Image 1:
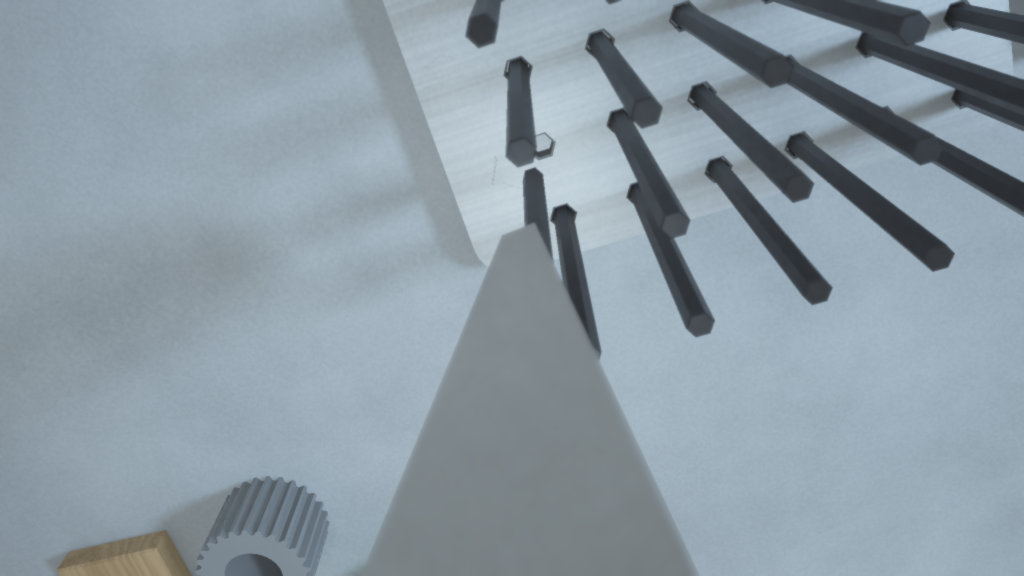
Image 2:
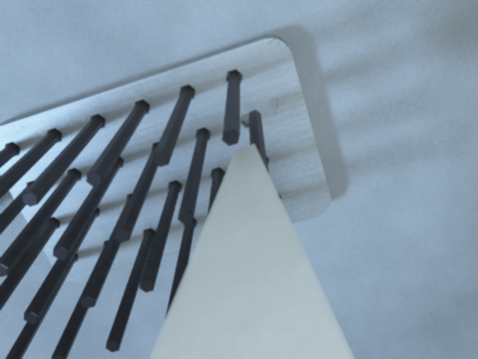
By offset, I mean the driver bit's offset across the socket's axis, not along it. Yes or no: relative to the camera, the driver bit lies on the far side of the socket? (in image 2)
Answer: No

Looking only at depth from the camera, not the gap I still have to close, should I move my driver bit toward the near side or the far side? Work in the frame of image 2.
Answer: Toward the far side.

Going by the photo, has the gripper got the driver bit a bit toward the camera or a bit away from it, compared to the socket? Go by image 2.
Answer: A bit toward the camera, 4 mm.

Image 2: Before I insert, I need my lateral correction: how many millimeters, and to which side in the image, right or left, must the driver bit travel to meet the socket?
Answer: 2 mm, left
